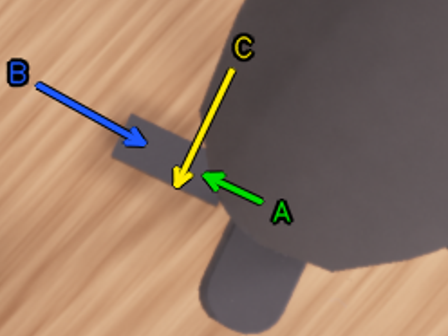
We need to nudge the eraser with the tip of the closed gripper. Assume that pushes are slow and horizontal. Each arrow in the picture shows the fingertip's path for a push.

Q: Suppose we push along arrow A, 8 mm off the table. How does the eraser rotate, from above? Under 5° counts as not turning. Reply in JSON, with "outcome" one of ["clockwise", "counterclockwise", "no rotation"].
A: {"outcome": "no rotation"}
